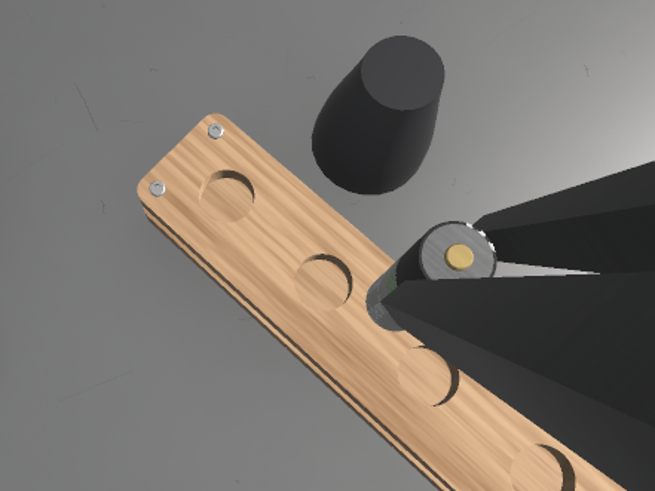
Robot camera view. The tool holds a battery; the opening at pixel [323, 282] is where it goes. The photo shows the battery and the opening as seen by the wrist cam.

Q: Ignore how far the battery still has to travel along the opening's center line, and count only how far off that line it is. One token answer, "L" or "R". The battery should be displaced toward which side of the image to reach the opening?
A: L
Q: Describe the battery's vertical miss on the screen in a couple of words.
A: Too far down
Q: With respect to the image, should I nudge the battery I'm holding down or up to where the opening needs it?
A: up
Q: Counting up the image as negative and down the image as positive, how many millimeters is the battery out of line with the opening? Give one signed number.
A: +7.8 mm
